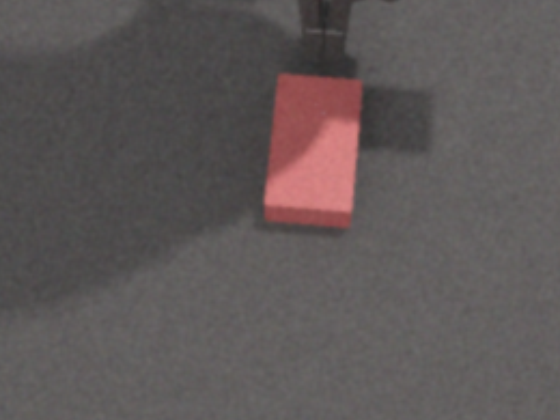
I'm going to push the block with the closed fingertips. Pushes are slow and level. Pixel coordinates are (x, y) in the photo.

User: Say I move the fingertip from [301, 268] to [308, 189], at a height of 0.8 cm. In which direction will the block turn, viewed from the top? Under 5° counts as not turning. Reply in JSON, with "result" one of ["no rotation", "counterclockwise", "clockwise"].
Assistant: {"result": "no rotation"}
